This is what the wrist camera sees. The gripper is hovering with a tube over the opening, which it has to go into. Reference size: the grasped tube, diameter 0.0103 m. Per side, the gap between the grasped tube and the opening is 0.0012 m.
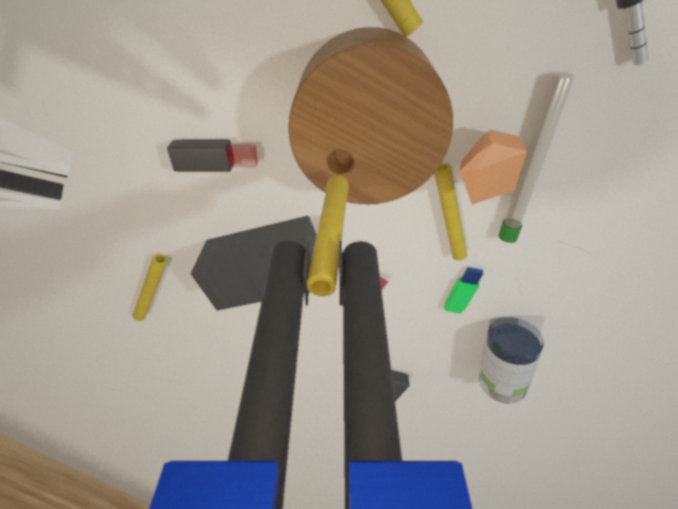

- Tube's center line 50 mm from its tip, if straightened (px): (334, 249)

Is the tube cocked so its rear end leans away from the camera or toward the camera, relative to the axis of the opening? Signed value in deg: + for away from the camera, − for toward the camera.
0

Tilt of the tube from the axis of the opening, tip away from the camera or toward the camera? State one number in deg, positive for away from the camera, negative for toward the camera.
0
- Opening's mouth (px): (340, 163)
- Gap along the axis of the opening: 11 mm

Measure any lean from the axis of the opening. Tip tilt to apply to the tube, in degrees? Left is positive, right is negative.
+3°
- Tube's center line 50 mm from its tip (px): (327, 249)
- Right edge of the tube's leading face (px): (348, 185)
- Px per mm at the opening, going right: 2.0
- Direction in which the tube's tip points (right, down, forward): [0.08, -0.63, 0.77]

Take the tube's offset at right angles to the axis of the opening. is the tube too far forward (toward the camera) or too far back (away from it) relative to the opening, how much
too far back, 6 mm

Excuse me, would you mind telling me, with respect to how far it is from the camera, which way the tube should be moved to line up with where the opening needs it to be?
Nearer the camera
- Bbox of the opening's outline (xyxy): [327, 151, 352, 174]
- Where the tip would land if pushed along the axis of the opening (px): (338, 174)
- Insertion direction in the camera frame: [0.02, -0.63, 0.77]
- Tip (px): (337, 184)
